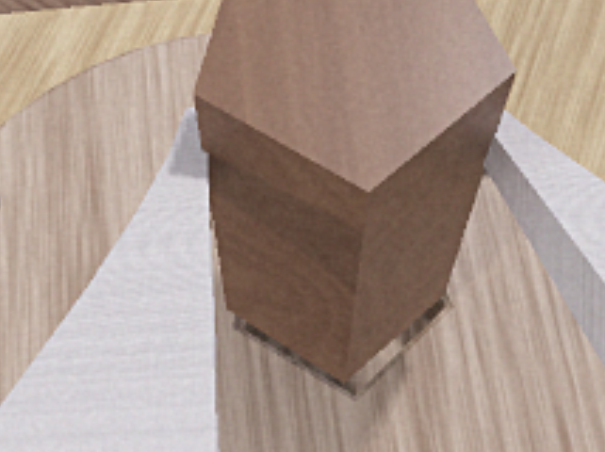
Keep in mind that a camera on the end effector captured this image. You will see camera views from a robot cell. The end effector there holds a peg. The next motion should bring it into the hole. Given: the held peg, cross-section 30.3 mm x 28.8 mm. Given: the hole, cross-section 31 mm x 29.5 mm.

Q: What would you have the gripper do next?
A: Tilt the peg's top 3 degrees right, pivoting on its leading end. Twist it 2 degrees counterclockwise, as seen from its top. Move the peg 1.4 mm right and 2.0 mm away from the camera. Then push it straight in.
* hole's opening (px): (338, 281)
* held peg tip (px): (331, 267)
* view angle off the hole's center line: 17 degrees
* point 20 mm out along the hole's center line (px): (347, 239)
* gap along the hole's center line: 12.5 mm
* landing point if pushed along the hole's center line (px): (326, 292)
